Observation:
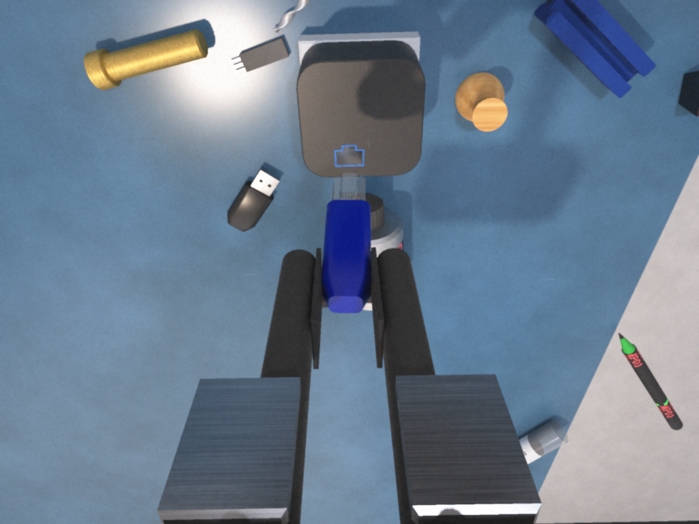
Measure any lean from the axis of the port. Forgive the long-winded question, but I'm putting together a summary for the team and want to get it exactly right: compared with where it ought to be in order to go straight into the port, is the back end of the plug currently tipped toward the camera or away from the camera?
Away

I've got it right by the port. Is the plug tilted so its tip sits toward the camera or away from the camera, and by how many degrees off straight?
Tip toward the camera, 11°

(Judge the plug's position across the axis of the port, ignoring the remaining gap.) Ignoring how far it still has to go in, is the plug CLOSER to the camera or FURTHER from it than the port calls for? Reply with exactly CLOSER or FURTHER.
CLOSER

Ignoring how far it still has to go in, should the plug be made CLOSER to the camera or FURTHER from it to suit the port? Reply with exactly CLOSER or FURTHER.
FURTHER
